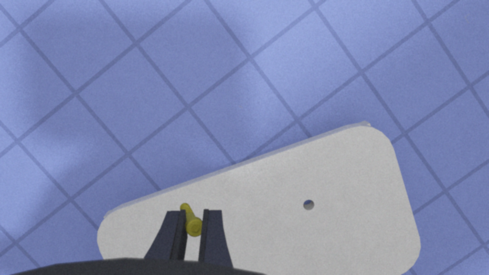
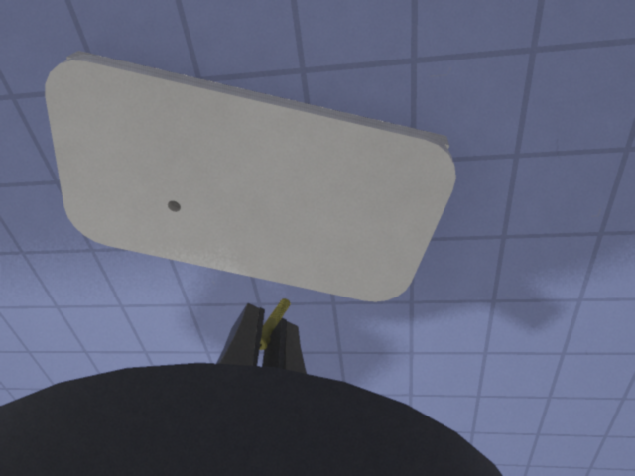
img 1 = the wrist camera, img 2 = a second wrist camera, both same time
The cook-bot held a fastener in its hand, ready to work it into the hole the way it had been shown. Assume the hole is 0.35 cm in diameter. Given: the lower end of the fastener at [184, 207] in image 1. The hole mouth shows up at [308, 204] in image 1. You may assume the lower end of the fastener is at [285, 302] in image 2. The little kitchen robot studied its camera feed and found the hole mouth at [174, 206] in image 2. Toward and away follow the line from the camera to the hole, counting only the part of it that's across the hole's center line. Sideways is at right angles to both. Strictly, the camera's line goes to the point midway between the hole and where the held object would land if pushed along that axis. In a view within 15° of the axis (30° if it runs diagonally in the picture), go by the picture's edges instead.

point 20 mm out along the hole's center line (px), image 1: [321, 231]
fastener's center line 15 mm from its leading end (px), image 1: [194, 226]
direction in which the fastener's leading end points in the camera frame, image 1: [-0.30, -0.16, 0.94]
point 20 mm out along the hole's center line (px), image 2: [143, 254]
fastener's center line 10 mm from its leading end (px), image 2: [269, 325]
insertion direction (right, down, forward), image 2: [0.10, -0.60, 0.79]
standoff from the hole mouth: 10.2 mm
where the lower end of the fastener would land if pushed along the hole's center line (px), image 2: [291, 277]
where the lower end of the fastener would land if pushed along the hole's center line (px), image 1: [188, 195]

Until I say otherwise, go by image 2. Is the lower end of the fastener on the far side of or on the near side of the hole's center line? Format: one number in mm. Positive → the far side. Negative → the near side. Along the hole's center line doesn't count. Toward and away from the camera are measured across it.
9.0

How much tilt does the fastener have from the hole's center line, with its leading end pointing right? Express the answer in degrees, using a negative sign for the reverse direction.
16

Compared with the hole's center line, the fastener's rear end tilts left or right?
left

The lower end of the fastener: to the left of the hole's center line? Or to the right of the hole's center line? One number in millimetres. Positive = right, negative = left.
36.6

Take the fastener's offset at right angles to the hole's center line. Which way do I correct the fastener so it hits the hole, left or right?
left
